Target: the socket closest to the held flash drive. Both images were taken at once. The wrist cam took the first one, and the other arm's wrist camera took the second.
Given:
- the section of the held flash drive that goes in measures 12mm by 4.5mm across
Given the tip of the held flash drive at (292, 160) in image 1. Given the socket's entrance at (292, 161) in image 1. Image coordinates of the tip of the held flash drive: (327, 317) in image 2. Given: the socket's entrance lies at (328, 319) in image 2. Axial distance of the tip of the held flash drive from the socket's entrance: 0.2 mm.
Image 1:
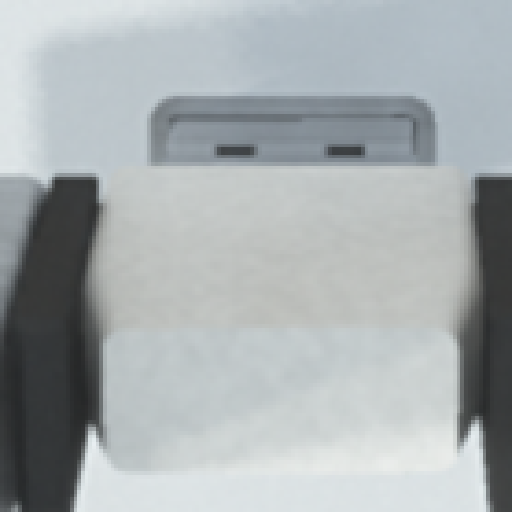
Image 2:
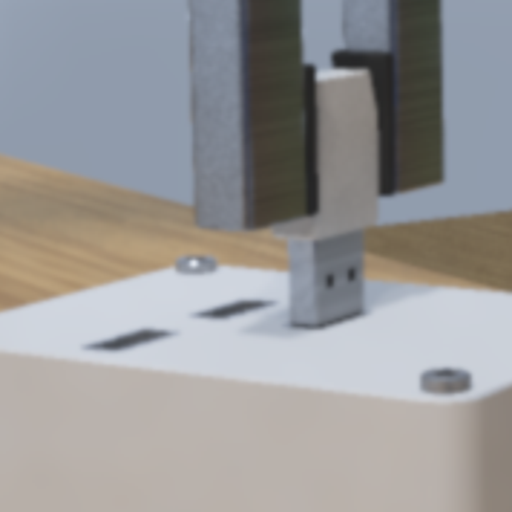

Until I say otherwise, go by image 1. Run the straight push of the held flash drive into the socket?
Yes. It's lined up and straight, so slide it straight in.
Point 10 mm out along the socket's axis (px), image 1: (289, 223)
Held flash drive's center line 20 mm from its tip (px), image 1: (285, 294)
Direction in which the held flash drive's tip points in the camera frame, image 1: [0.01, -0.27, 0.96]
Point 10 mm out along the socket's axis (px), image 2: (326, 246)
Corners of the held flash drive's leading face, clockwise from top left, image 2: (288, 324), (337, 308), (365, 311), (316, 327)
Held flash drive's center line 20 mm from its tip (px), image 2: (324, 171)
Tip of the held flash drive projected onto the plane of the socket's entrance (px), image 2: (327, 319)
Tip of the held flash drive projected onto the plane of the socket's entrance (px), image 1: (292, 159)
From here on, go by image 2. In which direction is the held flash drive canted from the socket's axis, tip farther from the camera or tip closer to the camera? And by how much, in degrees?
0°
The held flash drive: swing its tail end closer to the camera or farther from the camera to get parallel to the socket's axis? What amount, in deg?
0°
